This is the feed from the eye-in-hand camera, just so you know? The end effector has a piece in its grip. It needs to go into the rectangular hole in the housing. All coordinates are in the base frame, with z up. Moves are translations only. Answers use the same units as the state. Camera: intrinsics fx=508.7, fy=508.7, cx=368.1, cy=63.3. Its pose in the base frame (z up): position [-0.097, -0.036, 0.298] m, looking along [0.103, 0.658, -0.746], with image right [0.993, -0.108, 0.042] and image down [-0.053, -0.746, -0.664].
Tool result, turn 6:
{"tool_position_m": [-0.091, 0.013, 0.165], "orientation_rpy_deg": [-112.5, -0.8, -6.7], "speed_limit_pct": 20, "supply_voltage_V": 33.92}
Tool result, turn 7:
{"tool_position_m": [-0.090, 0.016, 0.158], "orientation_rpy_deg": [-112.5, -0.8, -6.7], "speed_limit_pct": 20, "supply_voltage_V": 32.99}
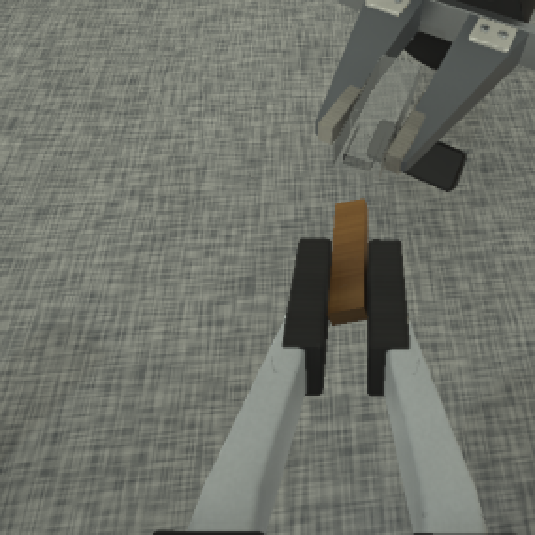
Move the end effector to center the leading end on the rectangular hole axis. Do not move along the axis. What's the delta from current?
[-0.003, 0.002, 0.003]
